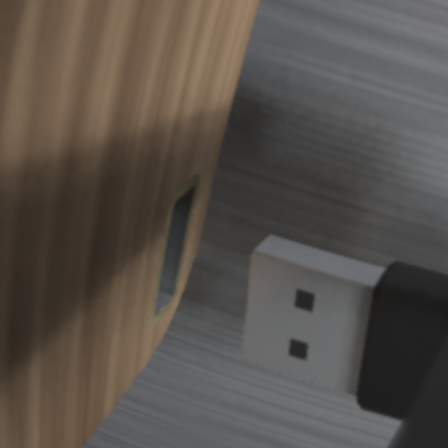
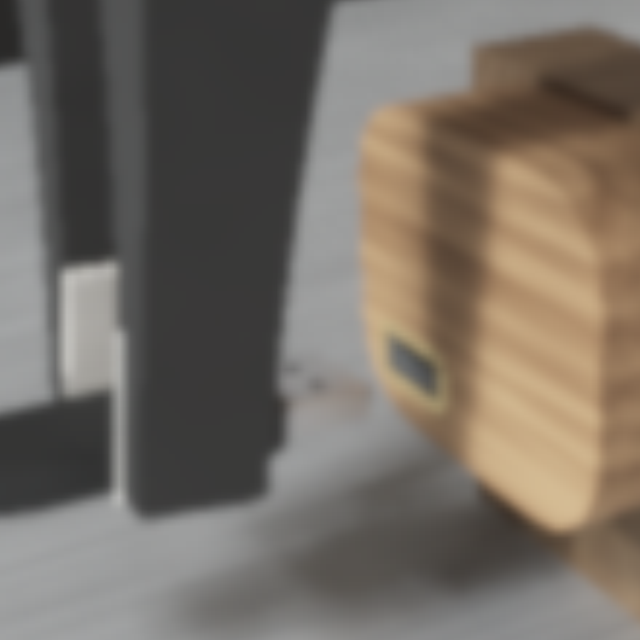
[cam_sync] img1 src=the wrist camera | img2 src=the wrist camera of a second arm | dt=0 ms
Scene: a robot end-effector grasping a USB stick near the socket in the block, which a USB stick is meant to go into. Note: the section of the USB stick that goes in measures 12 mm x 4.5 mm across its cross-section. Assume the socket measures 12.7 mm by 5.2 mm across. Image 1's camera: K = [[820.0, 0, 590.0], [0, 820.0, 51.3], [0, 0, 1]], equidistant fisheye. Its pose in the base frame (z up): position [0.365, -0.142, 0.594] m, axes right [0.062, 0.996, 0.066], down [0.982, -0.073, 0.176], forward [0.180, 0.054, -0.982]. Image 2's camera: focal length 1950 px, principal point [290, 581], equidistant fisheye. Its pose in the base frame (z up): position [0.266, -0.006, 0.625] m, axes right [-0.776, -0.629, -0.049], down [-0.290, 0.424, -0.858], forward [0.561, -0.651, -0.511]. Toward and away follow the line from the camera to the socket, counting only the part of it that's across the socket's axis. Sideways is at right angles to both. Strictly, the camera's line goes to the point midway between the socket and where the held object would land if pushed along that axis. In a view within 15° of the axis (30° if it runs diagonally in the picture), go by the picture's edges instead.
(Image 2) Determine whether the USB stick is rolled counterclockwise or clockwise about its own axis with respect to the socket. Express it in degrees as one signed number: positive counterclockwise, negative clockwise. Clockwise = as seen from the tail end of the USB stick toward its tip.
-1
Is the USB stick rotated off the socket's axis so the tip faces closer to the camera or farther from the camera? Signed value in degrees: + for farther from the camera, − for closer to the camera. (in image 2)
+8
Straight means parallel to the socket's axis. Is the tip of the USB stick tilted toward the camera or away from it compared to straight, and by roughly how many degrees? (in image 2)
Away from the camera, 8°
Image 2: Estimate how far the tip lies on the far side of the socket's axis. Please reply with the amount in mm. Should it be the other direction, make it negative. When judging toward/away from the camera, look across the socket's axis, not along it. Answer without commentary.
+2.5
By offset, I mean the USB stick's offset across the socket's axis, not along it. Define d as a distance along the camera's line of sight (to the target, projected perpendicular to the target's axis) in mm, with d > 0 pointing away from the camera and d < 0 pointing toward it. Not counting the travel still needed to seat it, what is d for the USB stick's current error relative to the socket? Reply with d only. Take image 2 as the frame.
2.5
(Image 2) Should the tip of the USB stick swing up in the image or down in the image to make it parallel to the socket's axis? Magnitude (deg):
1° up
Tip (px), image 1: [253, 297]
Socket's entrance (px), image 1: [173, 251]
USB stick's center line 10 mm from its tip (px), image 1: [352, 328]
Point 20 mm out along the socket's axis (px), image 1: [371, 328]
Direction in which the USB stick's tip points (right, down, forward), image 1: [-0.97, -0.24, -0.02]
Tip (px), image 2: [342, 385]
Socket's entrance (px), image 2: [412, 365]
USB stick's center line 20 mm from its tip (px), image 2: [199, 418]
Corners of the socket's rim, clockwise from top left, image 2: [385, 328], [438, 364], [439, 404], [386, 367]
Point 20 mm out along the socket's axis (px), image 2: [262, 404]
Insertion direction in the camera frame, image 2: [0.89, -0.27, 0.37]
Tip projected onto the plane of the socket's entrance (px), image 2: [403, 369]
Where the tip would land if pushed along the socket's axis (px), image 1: [174, 265]
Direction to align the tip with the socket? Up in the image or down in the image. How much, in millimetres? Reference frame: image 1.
1.1 mm up
